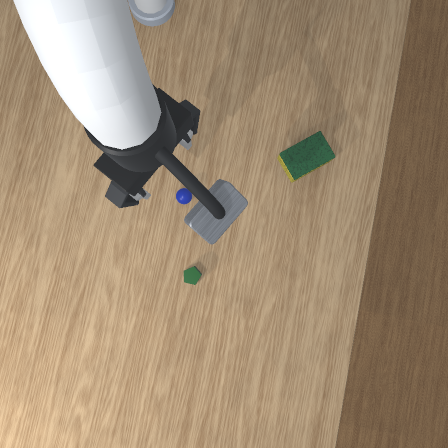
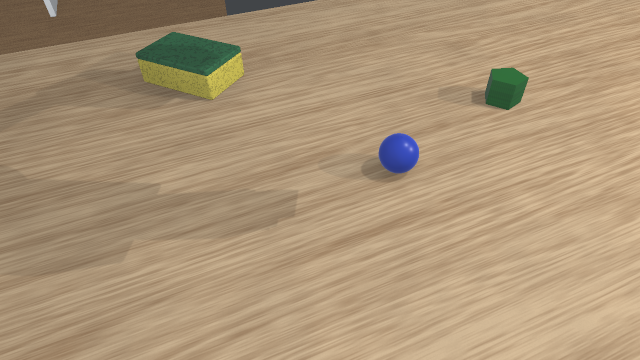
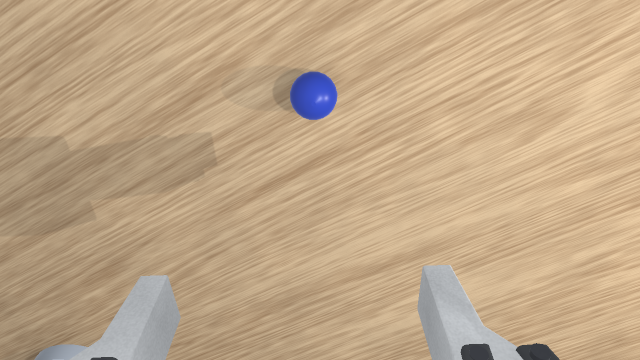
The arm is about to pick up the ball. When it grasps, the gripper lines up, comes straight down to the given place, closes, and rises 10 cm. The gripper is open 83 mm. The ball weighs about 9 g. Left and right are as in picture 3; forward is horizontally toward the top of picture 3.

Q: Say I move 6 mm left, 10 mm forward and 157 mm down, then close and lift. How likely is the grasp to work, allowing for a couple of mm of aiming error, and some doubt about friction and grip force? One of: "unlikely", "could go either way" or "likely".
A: likely

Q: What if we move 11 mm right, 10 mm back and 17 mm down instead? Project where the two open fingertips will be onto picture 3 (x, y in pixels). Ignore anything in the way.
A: (221, 281) and (435, 274)
